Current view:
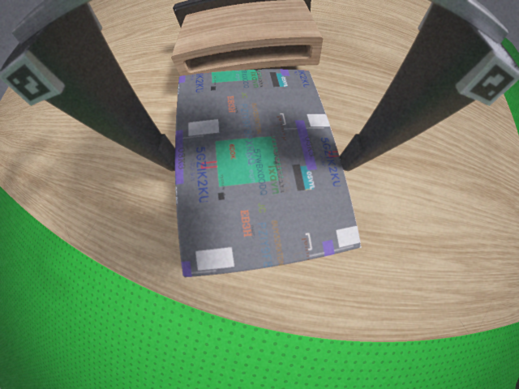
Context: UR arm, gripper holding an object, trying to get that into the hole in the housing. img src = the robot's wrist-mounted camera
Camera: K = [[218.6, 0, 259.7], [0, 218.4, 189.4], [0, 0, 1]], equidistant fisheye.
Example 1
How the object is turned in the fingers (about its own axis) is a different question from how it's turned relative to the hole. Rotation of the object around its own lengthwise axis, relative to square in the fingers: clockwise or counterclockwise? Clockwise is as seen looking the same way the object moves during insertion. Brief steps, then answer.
Across its leading end, its midline runs from (180, 81) to (307, 75)
Square in the fingers, that would run from (182, 85) to (308, 70)
So it's rolled about 6° clockwise
Answer: clockwise

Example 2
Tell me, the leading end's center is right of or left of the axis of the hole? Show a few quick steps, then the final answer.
Leading end at (245, 74), hole at (247, 56)
Gap along the axis ≈ 15.5 mm
Pushed straight in, it lands at (245, 61)
Its miss has a component of 2.0 px left
Scale that way ≈ 1.4 px/mm
Offset = 2.0 / 1.4 = 1.4 mm
Answer: left

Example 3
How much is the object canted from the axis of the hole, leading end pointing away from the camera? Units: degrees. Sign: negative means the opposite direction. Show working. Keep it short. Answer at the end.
If it were straight, the object would be seen about 43° from end-on
It's seen about 44° from end-on
Its back end leans 44 - 43 = 1° farther from the camera, so its leading end points closer to the camera
Answer: -1

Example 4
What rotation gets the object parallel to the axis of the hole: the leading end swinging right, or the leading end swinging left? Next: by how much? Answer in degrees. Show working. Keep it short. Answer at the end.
Leading end at (245, 74)
50 mm back along its center line: (256, 135)
If it were straight, that would be at (248, 135)
The difference has a component of 7.8 px right
At about 1.78 px/mm, that's 7.8 / 1.78 = 4.4 mm
Its back end leans asin(4.4 / 50) = 5° that way, so its leading end points left
Answer: 5° right

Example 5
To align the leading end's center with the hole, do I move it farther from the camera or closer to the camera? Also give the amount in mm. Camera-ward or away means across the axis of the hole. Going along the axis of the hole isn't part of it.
4.8 mm closer

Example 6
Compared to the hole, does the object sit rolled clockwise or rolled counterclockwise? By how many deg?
11° clockwise

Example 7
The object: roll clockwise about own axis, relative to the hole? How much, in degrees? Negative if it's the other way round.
11
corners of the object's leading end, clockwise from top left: (179, 76), (308, 70), (305, 79), (181, 85)
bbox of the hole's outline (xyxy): [184, 45, 311, 72]
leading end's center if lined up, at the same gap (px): (247, 69)
